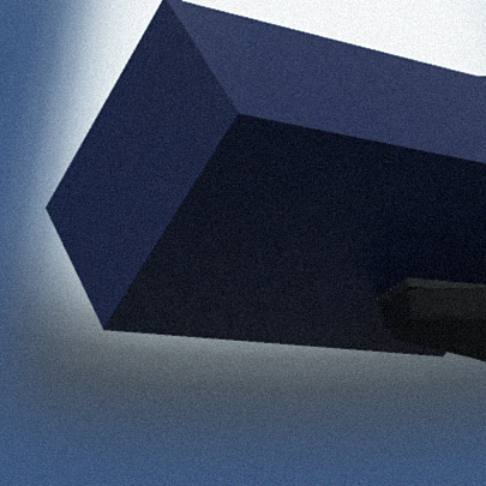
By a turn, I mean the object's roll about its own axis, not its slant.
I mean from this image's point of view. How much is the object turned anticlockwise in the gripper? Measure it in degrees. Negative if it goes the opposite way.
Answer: +20
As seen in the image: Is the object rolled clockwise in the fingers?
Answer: no
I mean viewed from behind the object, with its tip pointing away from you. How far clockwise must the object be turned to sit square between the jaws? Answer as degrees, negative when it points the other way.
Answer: -20
